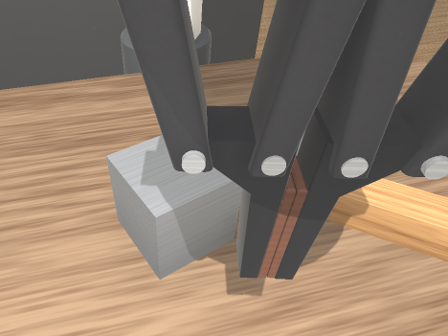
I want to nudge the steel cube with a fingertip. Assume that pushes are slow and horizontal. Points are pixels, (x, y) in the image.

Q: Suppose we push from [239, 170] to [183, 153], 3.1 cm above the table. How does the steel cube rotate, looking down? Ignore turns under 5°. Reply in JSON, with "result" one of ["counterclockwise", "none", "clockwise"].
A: {"result": "counterclockwise"}
